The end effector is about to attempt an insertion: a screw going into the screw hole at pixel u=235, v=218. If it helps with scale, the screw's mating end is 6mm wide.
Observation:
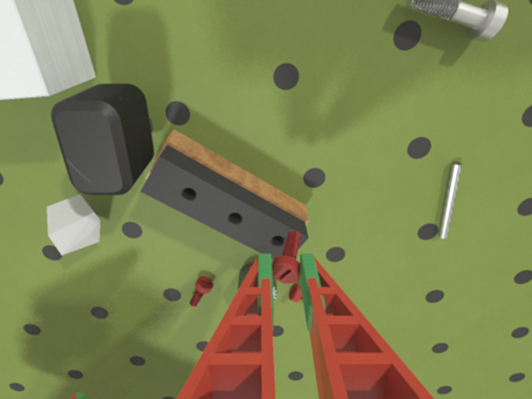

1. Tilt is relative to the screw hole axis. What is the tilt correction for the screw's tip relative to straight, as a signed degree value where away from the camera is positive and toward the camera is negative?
+8°
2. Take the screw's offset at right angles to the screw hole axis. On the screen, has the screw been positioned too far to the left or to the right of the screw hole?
It has been positioned too far to the right.
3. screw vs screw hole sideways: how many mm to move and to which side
26.8 mm, left
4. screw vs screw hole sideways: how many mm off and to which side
26.8 mm, right
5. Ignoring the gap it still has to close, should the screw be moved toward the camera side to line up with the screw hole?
No
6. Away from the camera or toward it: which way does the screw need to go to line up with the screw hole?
away
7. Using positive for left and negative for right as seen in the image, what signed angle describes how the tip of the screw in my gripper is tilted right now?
-15°
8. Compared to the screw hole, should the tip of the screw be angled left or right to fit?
Left.
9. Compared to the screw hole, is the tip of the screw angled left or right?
Right.
